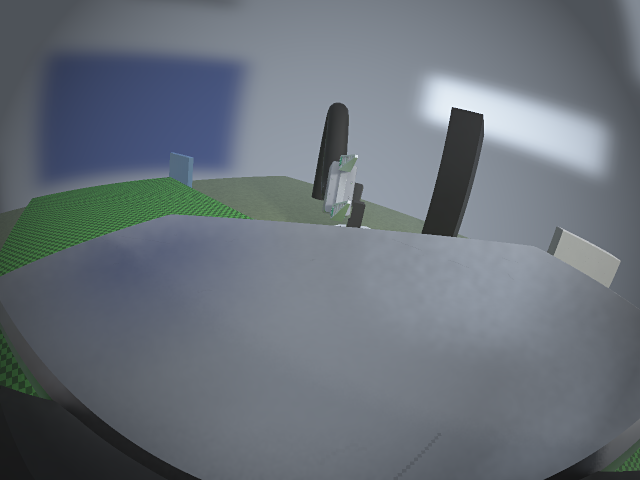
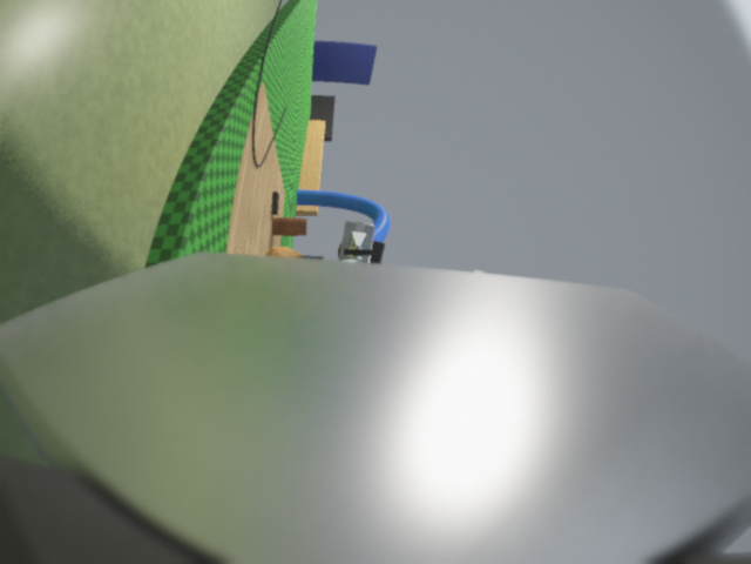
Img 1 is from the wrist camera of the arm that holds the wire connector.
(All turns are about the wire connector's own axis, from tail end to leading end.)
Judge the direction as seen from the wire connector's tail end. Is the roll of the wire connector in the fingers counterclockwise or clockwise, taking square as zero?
Clockwise
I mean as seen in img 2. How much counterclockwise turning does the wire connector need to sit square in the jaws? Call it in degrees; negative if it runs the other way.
-7.7
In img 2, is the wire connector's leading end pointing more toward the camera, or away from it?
Toward
